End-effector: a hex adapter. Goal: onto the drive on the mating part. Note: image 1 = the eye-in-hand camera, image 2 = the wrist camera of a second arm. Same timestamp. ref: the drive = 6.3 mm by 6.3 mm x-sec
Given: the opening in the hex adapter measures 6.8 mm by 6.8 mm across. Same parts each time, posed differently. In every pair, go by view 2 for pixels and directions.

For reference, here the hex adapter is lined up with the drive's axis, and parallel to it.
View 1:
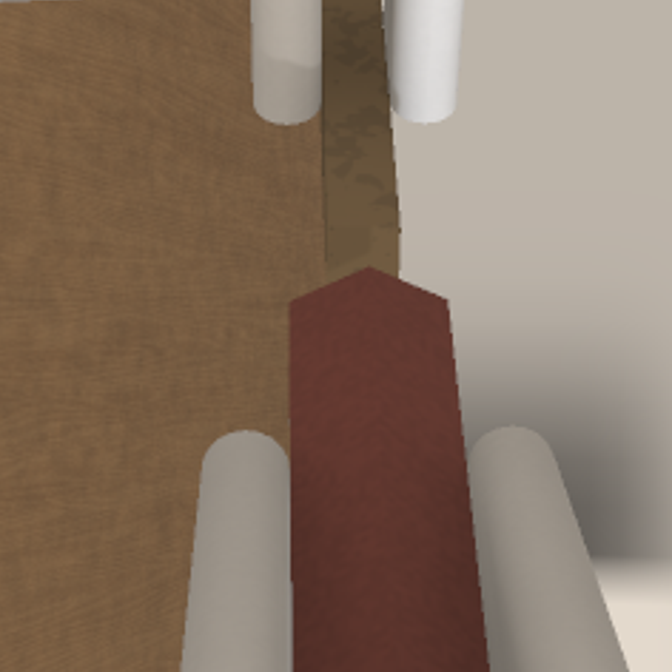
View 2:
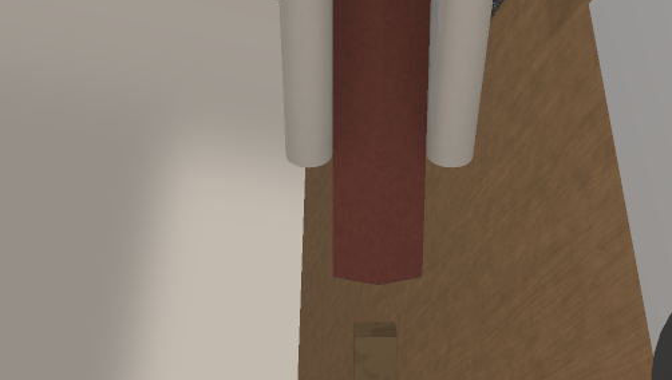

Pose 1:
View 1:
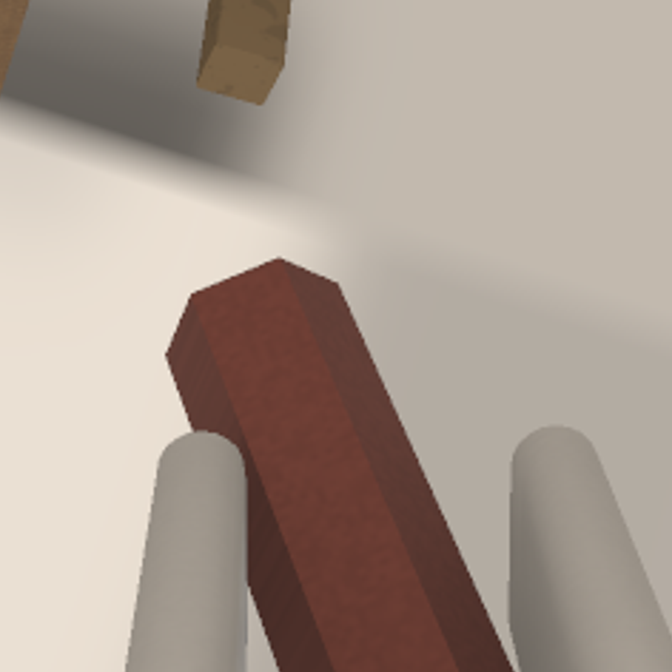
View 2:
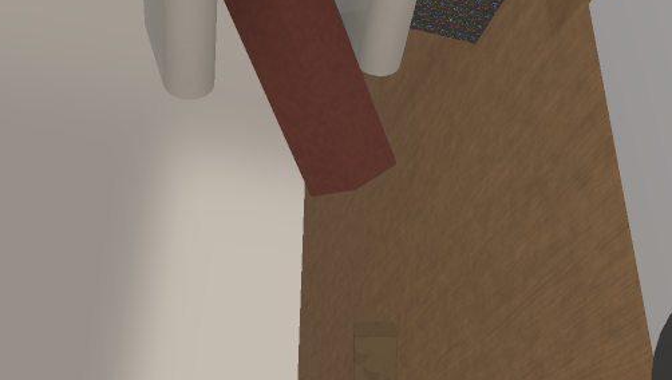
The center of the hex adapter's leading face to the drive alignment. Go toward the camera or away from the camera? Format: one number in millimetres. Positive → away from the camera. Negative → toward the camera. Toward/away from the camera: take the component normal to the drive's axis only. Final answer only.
0

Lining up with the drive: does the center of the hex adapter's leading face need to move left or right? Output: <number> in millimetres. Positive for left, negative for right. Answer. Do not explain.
-4

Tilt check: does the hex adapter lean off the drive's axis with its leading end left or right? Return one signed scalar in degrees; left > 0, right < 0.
-21.4

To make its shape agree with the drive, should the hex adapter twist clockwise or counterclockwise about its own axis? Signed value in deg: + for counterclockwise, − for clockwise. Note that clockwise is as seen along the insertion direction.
-0.3

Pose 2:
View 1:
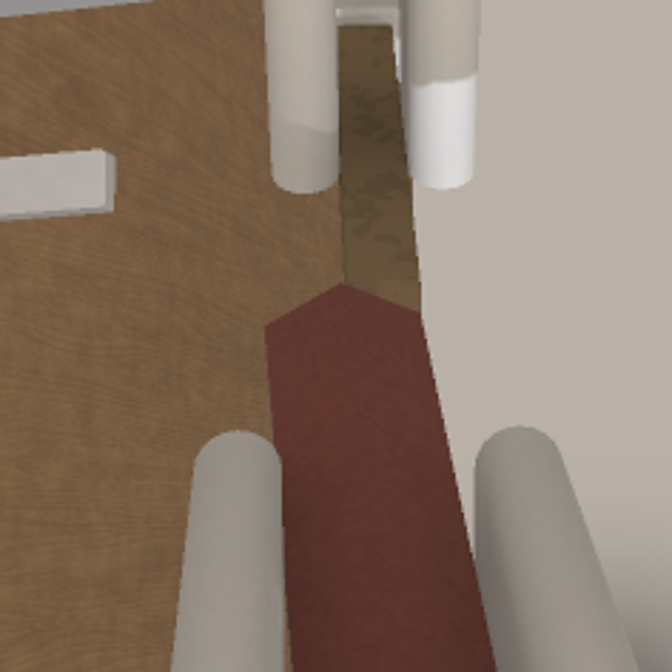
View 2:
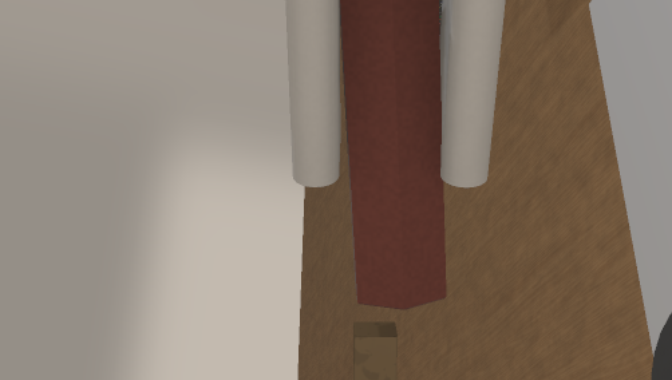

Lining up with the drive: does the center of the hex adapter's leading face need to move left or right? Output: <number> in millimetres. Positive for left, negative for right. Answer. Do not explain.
4

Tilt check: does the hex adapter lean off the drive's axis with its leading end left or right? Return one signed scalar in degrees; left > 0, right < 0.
-3.5

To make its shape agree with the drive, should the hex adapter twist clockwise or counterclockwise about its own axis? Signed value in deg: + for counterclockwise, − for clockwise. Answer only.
-0.9

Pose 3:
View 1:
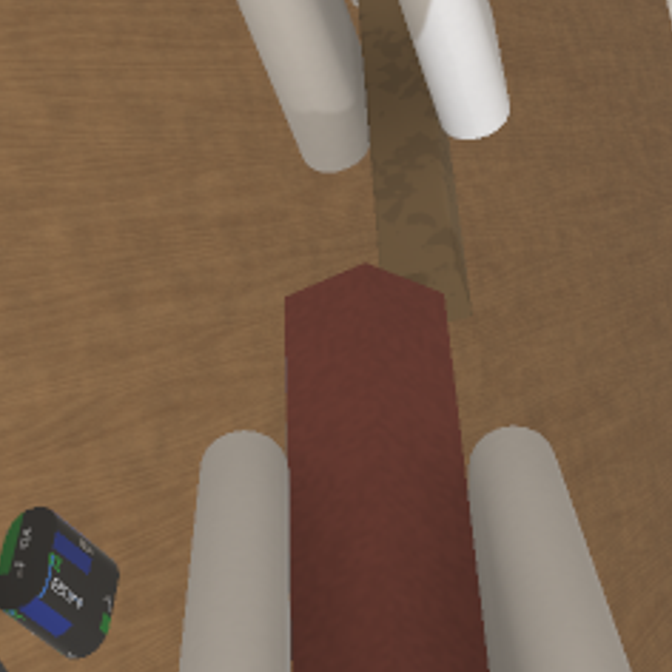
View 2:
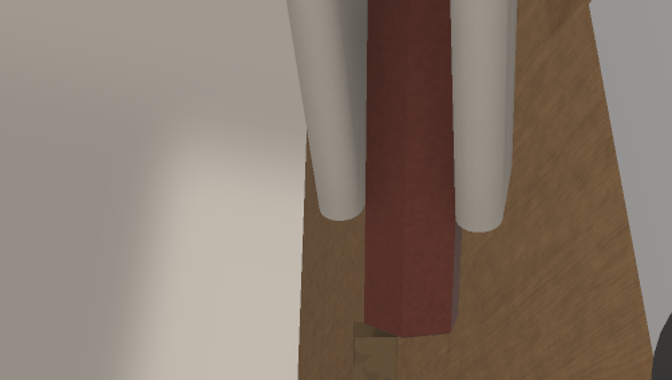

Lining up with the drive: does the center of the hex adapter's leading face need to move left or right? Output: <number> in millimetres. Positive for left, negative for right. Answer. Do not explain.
5

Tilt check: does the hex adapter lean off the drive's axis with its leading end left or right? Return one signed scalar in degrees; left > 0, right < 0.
0.0

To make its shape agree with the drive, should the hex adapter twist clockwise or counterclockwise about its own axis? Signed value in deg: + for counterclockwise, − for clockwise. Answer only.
16.2

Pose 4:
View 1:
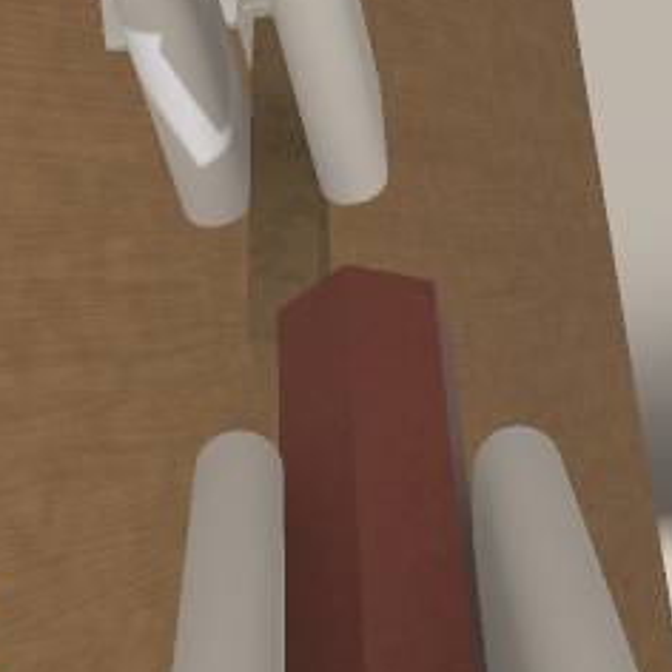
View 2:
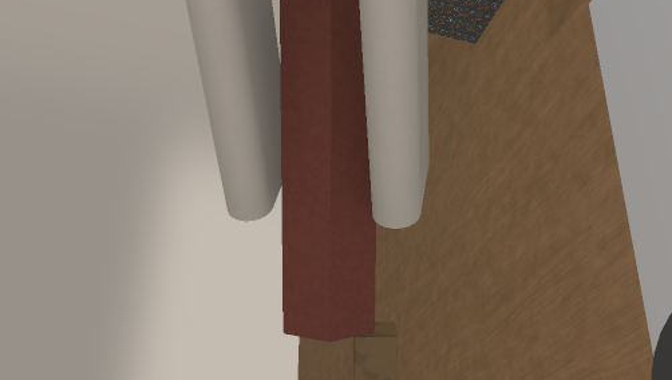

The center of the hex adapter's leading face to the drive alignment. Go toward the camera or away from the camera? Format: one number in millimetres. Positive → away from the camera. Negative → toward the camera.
5

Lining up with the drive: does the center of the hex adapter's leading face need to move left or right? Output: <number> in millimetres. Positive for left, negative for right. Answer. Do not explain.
-7

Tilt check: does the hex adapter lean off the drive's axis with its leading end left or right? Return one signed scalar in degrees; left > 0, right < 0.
0.1

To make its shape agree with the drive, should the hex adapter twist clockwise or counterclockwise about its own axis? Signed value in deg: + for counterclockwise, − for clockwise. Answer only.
-3.0
